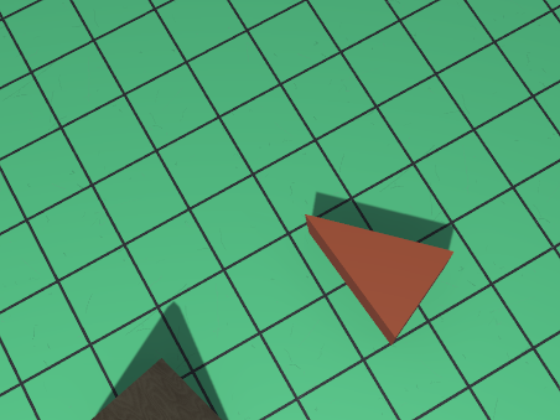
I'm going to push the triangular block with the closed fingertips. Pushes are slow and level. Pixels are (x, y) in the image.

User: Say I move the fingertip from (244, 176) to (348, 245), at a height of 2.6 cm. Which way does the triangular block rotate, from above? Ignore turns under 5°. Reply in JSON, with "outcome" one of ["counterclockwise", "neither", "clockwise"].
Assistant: {"outcome": "neither"}

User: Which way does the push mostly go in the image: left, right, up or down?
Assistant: right
